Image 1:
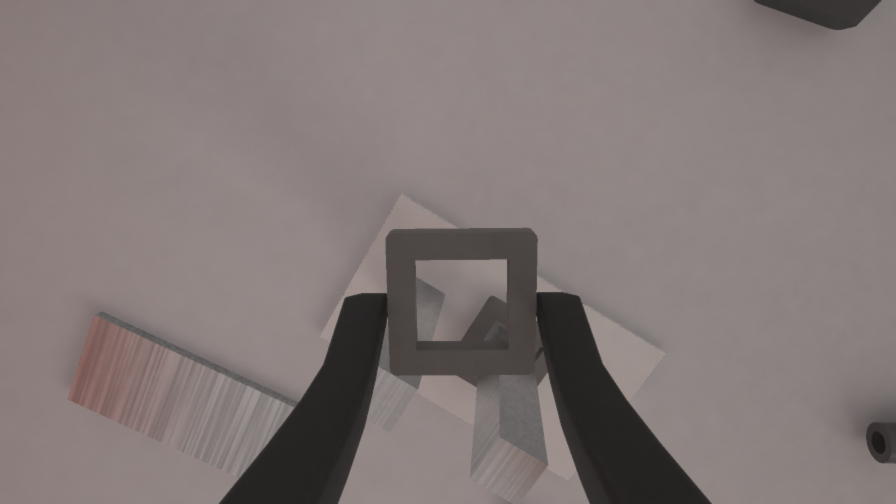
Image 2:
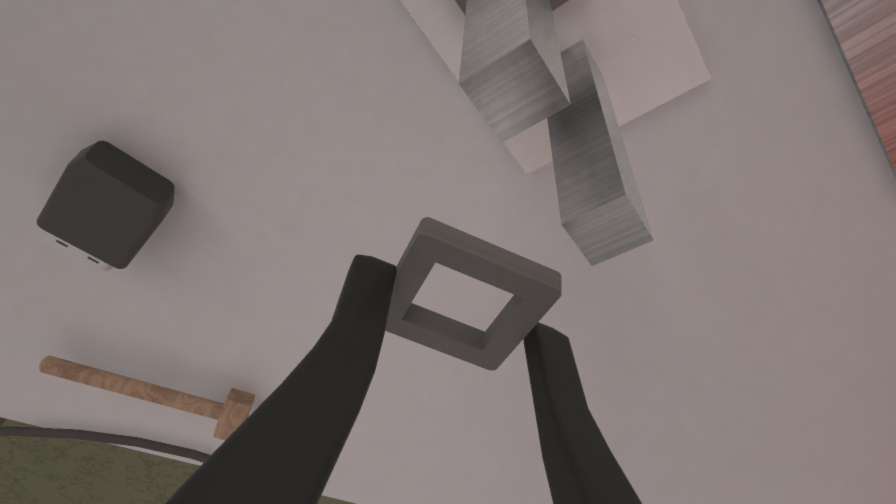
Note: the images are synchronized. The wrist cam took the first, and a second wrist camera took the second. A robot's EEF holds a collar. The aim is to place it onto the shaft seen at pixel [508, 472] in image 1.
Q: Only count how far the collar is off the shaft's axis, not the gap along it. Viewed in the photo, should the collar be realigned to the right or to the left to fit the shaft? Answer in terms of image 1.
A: Right
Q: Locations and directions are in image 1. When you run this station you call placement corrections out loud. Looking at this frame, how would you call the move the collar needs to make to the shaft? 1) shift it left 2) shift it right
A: 2
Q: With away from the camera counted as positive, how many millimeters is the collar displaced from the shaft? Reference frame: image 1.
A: -32.9 mm
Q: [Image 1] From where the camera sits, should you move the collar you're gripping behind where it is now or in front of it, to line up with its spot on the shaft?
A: Behind
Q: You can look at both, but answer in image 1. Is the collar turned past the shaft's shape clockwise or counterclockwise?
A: counterclockwise
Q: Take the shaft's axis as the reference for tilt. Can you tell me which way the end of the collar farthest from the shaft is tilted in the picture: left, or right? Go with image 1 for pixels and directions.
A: Right
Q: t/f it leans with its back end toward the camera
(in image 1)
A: true
